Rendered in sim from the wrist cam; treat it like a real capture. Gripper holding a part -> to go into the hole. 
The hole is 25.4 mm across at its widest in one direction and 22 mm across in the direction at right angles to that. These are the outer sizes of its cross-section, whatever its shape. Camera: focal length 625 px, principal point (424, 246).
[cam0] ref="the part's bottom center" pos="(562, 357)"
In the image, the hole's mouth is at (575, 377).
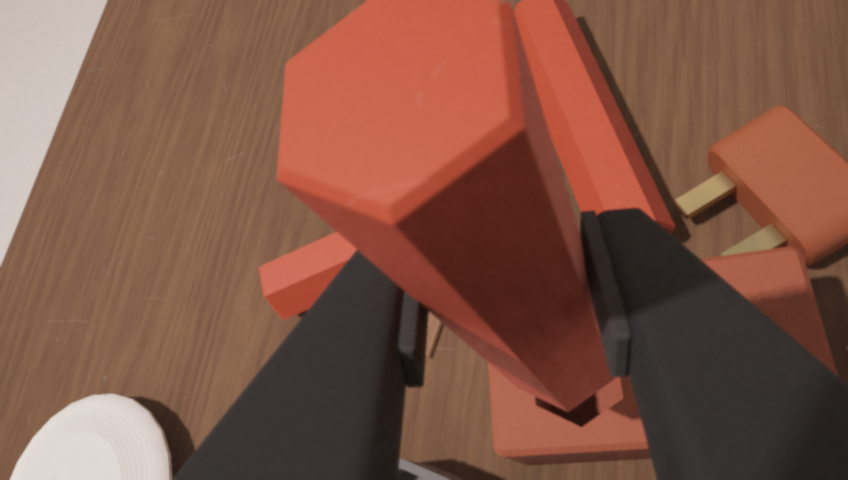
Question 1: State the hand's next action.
It's lined up and straight, so push it straight in.
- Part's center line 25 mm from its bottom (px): (544, 328)
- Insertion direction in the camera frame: [0.33, 0.37, 0.87]
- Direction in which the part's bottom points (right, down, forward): [0.33, 0.37, 0.87]
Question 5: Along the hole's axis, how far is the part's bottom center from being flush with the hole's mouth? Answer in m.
Unclear from nearly end-on: roughly 0.0100 to 0.0280 m. A look from the side would settle it.
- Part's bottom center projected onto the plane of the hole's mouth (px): (575, 377)
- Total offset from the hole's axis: 0.0002 m
